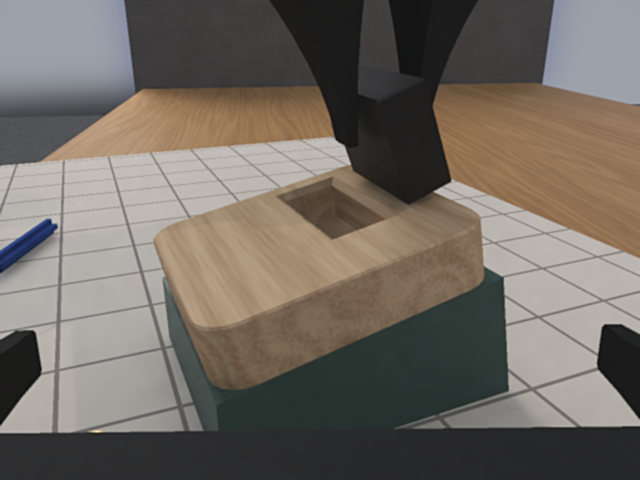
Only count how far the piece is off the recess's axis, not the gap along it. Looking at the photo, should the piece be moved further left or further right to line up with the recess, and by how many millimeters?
Further left, 20 mm

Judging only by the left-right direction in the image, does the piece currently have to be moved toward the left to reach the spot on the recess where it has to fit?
Yes

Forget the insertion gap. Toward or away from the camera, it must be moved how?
Toward the camera

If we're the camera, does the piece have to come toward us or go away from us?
toward us

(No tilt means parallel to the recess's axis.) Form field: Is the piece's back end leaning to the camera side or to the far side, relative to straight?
The back end leans 4.3° to the camera side.

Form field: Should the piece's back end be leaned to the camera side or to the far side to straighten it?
The back end should be leaned 4.3° to the far side.

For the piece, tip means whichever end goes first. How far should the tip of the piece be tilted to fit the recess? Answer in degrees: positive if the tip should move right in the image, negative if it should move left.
-9.0°

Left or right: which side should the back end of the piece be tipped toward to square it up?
Right

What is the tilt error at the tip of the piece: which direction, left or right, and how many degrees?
Right, 9.0°

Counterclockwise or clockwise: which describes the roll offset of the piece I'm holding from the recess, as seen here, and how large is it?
Clockwise, 2.7°.
